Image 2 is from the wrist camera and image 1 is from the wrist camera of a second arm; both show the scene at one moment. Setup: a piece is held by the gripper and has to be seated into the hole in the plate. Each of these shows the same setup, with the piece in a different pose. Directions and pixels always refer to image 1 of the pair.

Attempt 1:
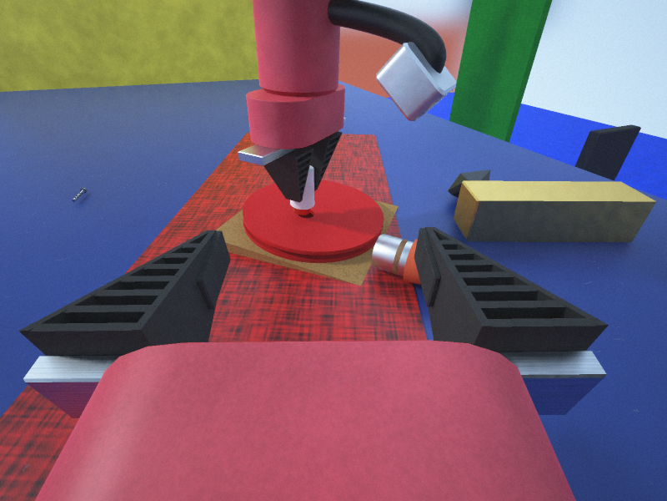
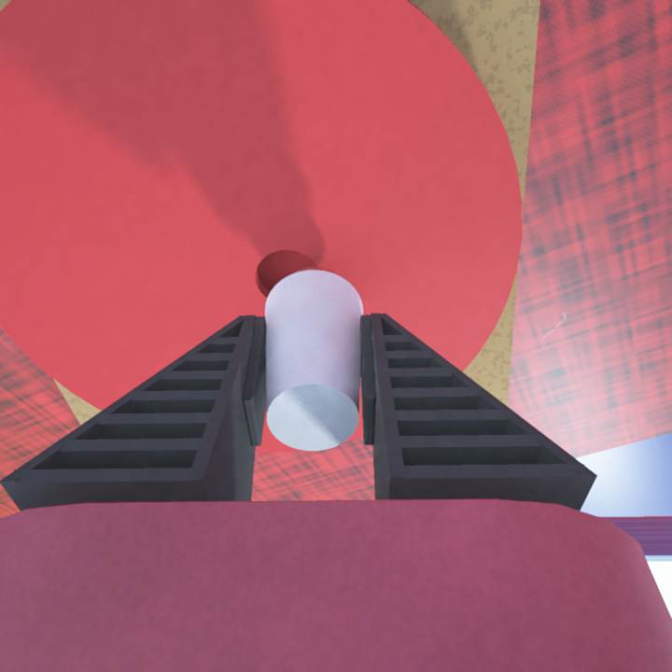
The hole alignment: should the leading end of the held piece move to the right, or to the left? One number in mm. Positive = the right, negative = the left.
3.7

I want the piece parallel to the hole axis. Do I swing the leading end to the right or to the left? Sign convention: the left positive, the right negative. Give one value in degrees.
-1
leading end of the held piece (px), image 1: (301, 210)
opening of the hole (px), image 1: (306, 213)
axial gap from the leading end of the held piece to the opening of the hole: 5.6 mm

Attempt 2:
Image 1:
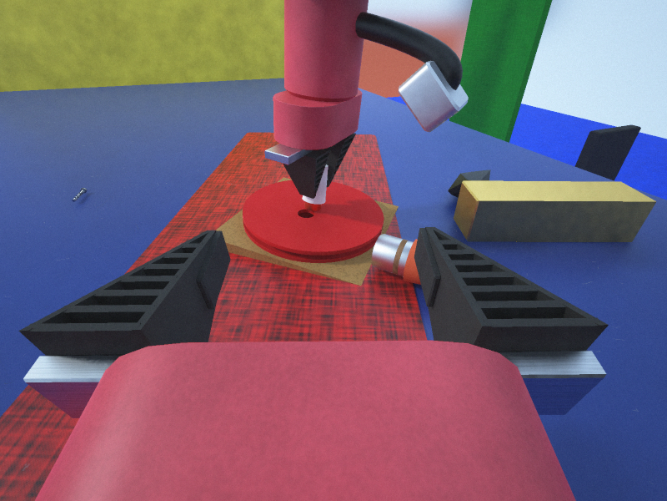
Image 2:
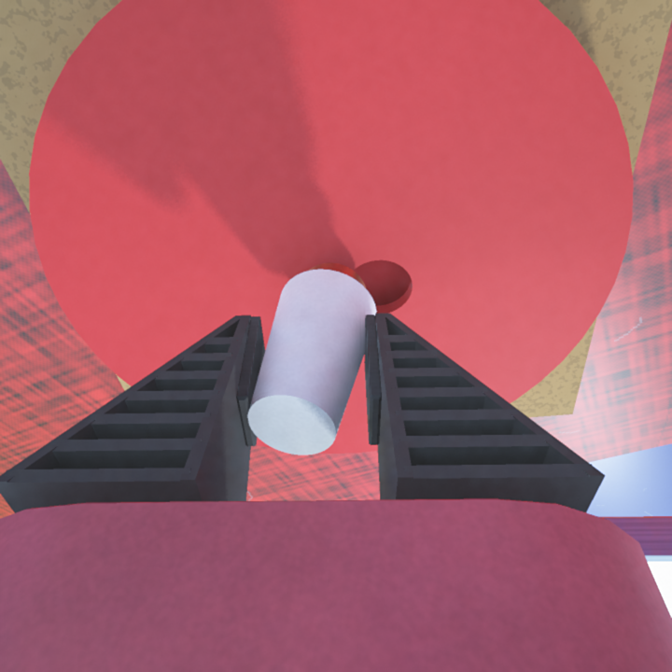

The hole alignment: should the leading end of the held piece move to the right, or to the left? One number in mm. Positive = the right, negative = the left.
-5.5

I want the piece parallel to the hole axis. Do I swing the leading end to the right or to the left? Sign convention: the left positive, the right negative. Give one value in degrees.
-5
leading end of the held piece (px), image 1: (312, 207)
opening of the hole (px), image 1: (306, 213)
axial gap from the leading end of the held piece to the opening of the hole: 1.4 mm

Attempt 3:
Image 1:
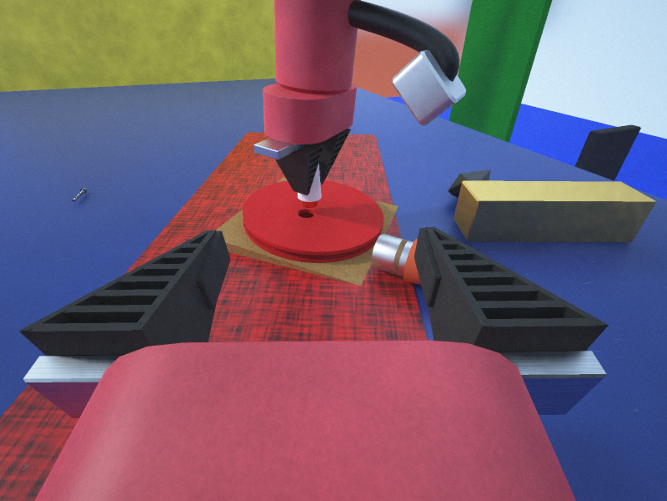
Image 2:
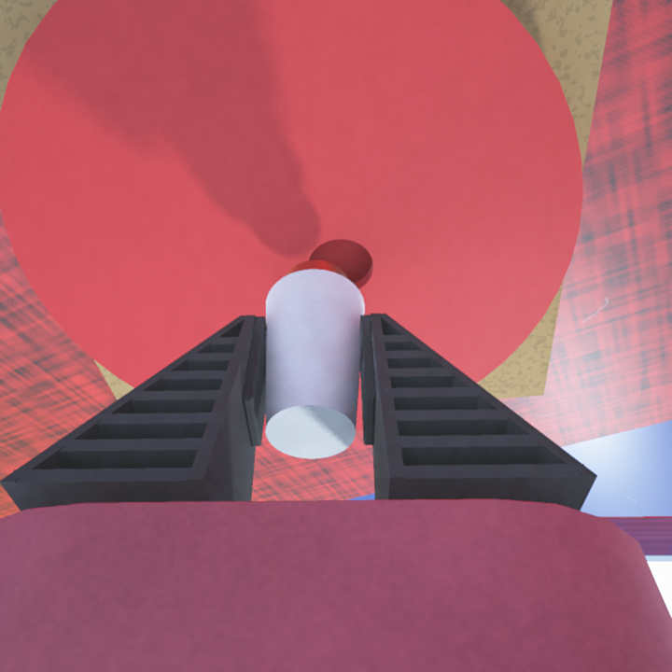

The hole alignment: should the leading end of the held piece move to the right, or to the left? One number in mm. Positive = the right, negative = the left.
-2.6

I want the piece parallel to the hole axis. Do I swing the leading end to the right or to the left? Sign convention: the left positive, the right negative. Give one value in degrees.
3
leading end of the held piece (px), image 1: (309, 204)
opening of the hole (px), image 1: (306, 213)
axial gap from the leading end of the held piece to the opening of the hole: 6.8 mm

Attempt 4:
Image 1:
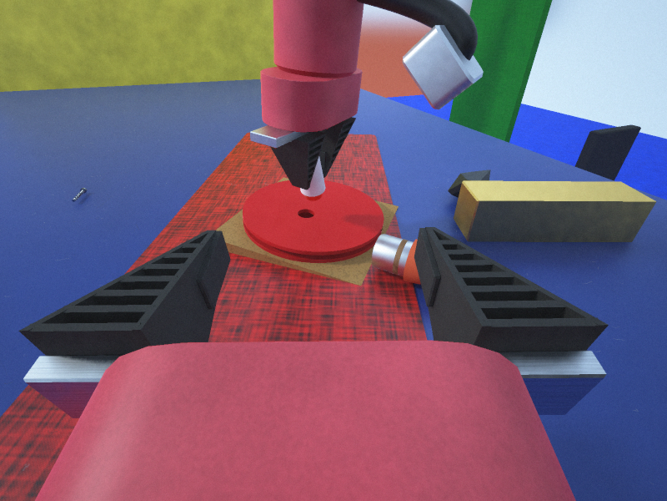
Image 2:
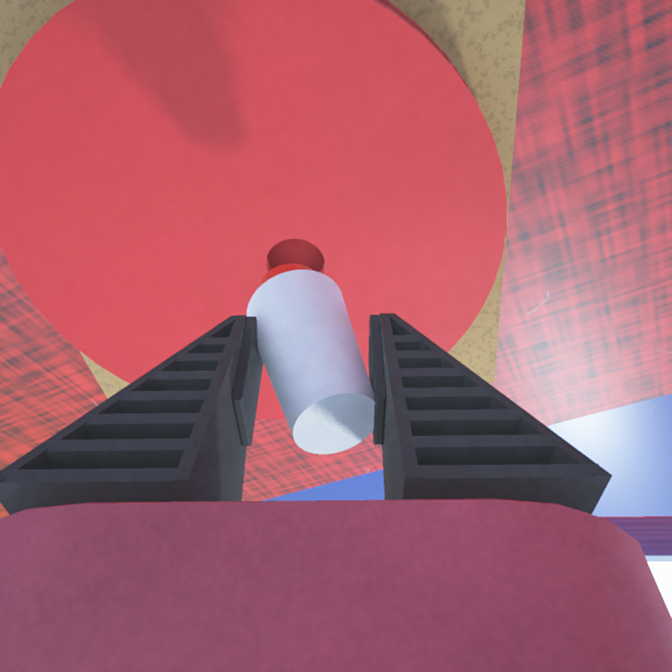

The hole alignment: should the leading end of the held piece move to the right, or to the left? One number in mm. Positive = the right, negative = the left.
-5.7

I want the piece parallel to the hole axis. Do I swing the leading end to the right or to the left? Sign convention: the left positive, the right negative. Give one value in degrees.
8
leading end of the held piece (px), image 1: (313, 195)
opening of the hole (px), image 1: (306, 213)
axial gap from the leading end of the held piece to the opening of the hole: 20.0 mm

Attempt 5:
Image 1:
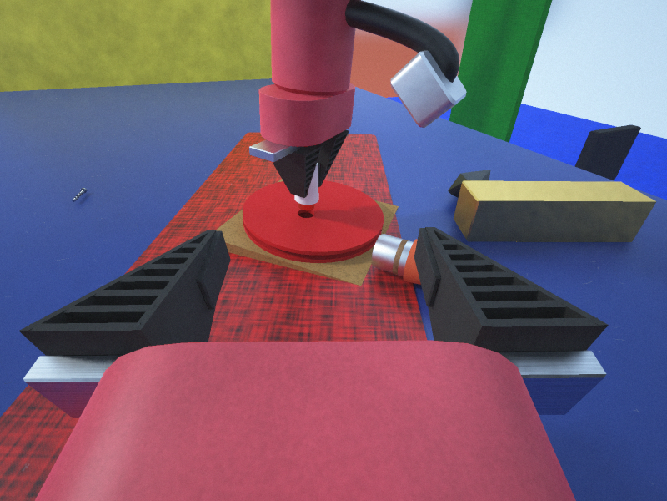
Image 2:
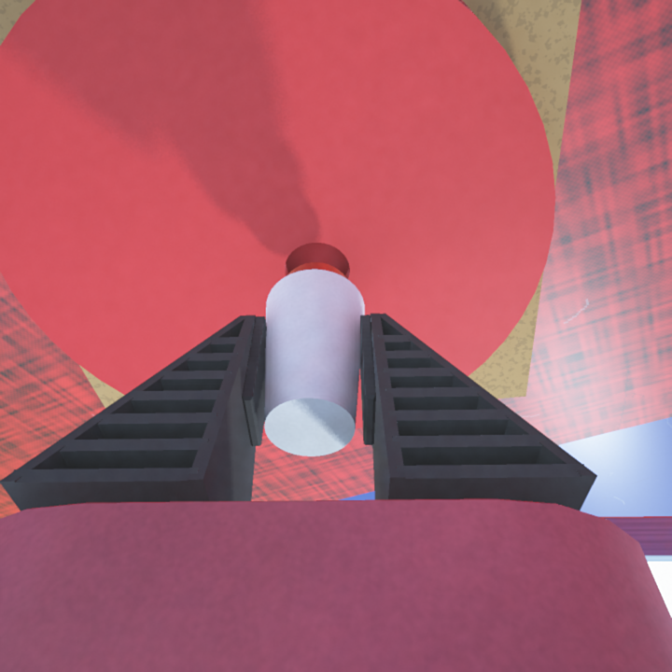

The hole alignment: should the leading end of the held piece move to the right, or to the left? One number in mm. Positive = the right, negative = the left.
0.0

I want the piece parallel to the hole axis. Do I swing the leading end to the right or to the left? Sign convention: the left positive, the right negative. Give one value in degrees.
0
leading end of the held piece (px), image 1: (306, 206)
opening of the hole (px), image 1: (306, 213)
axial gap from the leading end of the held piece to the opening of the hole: 7.0 mm

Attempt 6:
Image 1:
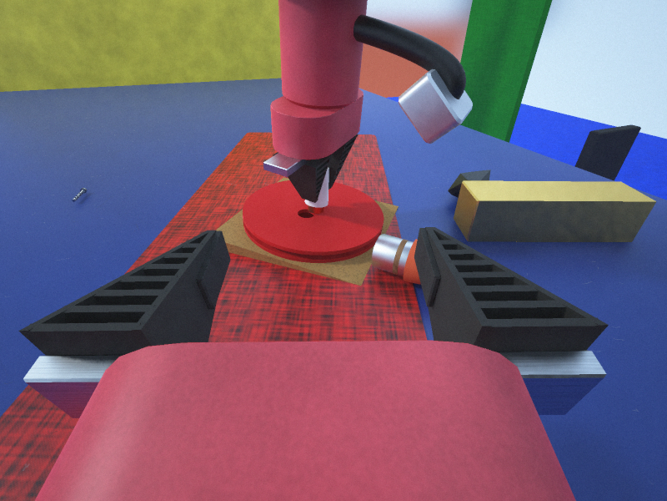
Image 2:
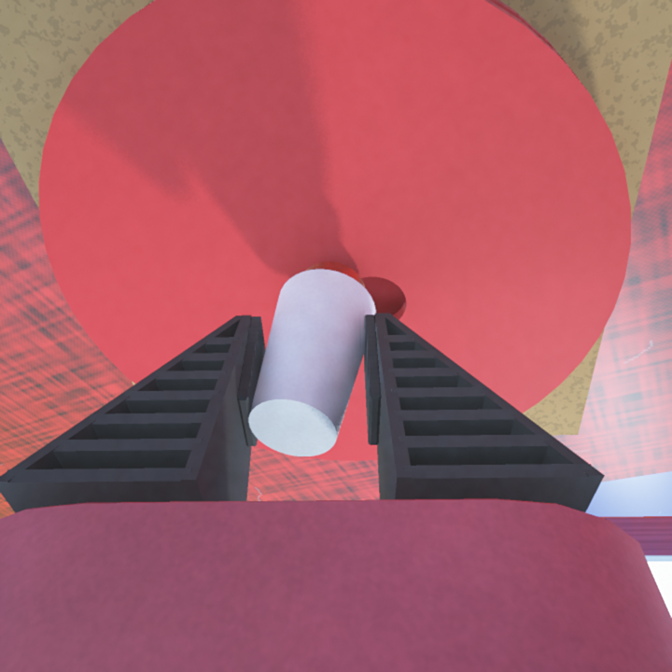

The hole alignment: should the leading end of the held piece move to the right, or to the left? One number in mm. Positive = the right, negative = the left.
-8.4

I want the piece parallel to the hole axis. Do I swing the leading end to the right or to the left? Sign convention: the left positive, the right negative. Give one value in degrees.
-2
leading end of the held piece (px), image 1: (315, 210)
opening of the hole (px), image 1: (306, 213)
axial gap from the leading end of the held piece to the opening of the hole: 0.8 mm
